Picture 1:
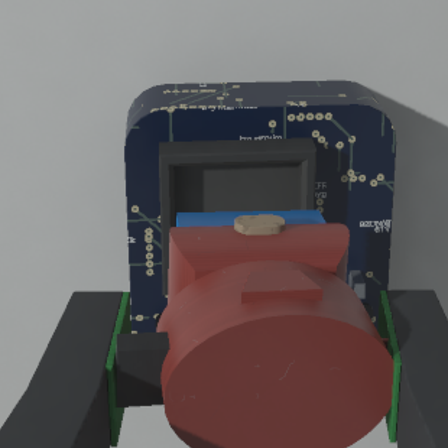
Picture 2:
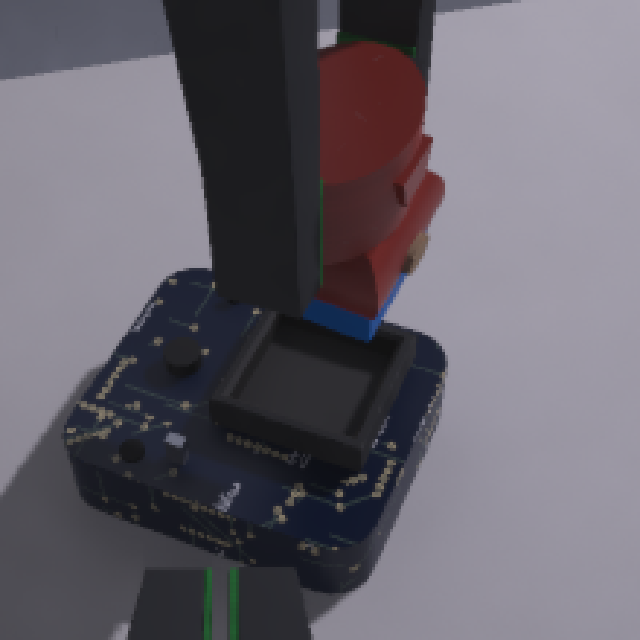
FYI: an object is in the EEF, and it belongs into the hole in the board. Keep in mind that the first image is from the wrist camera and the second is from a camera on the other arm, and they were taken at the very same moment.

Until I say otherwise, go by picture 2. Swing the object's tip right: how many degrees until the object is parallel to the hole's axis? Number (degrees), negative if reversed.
1
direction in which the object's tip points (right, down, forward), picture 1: [-0.22, -0.29, 0.93]
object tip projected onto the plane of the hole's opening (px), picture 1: [234, 210]
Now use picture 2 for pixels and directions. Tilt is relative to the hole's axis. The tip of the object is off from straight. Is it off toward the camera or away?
away
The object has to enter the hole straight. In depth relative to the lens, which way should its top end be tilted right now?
Away from the lens
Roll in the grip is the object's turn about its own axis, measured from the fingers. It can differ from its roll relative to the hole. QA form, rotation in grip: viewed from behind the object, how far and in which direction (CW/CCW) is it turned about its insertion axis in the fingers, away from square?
3° CW
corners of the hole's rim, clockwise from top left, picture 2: [281, 303], [399, 339], [352, 434], [228, 393]
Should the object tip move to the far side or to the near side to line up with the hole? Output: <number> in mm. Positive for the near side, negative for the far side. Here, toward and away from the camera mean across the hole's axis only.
0
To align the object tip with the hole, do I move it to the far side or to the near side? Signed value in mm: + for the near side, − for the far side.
0
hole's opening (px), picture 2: [315, 365]
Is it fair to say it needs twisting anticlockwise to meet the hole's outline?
Yes
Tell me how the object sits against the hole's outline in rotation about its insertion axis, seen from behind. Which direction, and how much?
Clockwise, 3 degrees
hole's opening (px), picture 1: [238, 224]
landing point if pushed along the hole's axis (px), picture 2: [332, 367]
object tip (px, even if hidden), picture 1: [244, 273]
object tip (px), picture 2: [334, 272]
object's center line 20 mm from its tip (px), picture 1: [262, 328]
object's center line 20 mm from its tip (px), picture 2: [337, 194]
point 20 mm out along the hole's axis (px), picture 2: [315, 296]
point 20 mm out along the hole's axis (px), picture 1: [246, 271]
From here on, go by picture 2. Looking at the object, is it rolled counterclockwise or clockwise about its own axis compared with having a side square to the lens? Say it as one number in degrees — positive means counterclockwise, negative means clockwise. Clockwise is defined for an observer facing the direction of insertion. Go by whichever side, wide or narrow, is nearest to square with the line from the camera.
-23
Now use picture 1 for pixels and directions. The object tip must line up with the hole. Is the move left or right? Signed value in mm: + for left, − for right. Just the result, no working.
0
